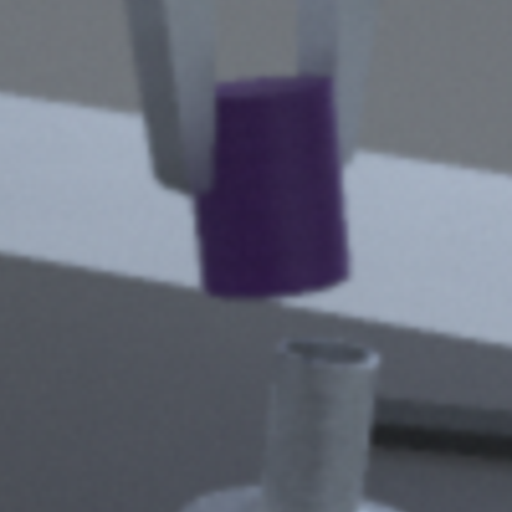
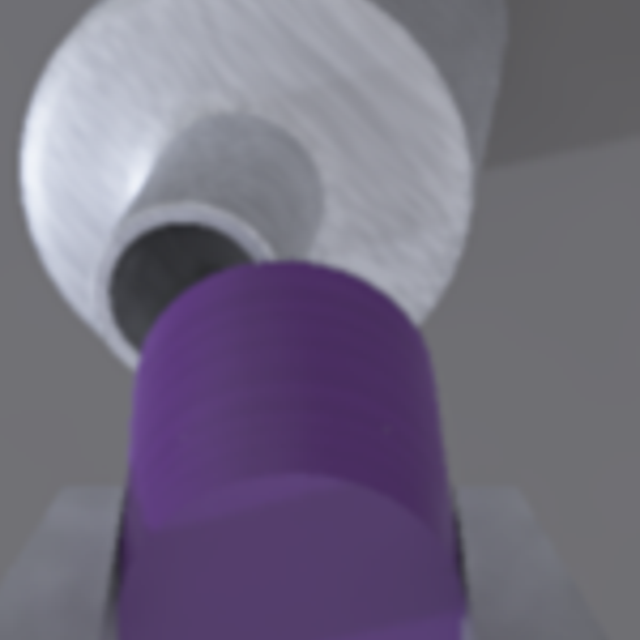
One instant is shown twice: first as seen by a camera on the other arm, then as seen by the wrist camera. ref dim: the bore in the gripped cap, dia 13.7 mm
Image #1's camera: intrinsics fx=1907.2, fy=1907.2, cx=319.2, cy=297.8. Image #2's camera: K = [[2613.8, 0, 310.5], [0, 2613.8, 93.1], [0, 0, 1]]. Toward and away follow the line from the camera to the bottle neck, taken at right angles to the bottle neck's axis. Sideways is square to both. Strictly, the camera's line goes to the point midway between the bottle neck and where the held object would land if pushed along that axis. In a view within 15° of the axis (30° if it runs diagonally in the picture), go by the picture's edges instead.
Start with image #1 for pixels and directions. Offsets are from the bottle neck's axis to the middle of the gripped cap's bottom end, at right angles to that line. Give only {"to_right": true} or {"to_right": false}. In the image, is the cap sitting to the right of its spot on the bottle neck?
{"to_right": false}
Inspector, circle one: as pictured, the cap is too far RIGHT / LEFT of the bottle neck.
Left
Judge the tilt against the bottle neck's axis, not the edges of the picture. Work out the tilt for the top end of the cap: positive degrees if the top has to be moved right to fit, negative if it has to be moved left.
+12°
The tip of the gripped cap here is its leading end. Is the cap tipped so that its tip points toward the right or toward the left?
Its tip points toward the right.
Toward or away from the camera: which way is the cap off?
Toward the camera
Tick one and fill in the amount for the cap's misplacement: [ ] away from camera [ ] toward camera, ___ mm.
Toward camera, 3.0 mm
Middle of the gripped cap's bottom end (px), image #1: (276, 282)
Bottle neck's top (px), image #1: (327, 351)
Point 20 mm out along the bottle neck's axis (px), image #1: (348, 181)
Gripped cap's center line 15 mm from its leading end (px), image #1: (263, 151)
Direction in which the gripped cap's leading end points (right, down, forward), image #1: [0.09, 0.97, 0.22]
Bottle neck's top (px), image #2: (187, 297)
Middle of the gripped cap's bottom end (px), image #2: (284, 390)
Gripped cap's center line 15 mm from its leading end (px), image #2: (289, 539)
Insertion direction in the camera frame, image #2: [0.13, -0.27, 0.95]
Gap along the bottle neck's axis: 8.1 mm
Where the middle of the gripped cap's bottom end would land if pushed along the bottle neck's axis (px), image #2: (303, 338)
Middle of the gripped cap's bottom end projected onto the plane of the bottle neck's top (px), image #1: (269, 351)
